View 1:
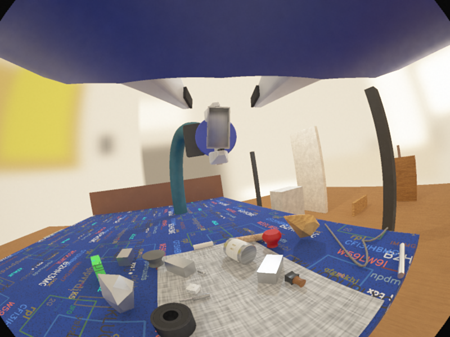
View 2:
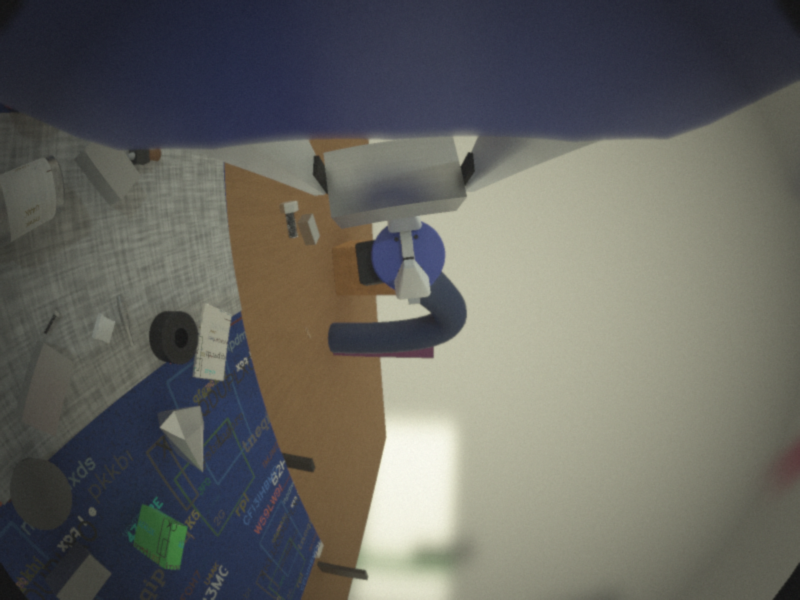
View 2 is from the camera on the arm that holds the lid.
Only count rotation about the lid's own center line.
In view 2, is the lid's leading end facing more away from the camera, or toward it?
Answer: away
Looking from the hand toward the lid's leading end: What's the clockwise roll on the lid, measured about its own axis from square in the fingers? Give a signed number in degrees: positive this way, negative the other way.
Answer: -8
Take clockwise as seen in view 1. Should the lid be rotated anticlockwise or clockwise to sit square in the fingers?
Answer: anticlockwise
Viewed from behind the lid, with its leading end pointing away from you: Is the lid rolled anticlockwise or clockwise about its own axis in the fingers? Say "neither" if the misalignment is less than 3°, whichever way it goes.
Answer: anticlockwise
